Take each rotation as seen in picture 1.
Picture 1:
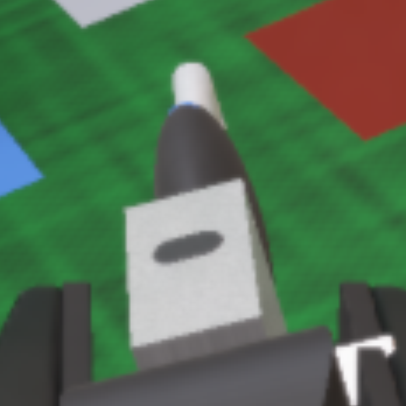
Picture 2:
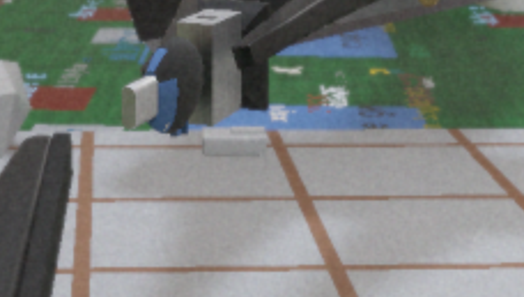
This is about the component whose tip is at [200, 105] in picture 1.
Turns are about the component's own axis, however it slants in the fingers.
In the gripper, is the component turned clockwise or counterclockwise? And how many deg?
counterclockwise, 17 degrees
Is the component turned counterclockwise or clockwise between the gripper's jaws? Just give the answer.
counterclockwise
